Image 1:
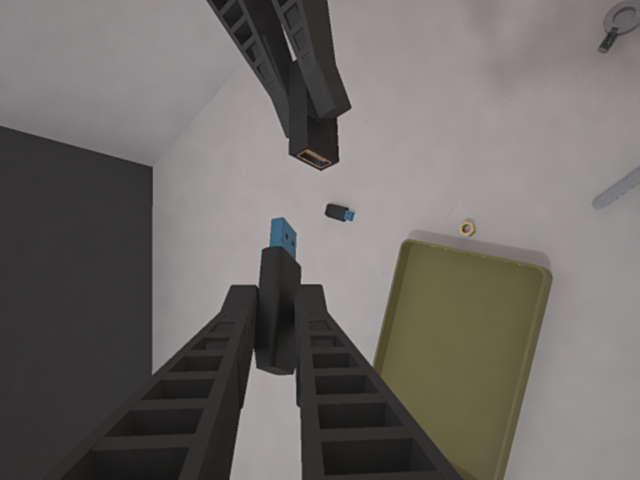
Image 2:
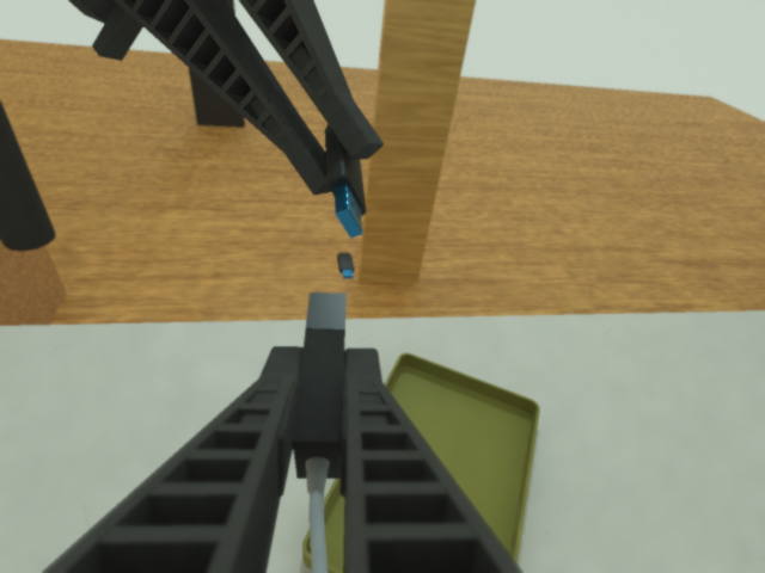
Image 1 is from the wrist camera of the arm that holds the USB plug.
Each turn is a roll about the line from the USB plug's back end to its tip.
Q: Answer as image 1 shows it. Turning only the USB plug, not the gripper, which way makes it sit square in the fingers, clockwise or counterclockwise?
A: Clockwise
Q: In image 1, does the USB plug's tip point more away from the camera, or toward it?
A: Away
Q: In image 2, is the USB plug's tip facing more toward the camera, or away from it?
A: Toward
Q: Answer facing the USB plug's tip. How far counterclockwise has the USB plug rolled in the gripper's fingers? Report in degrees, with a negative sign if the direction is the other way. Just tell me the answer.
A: -22
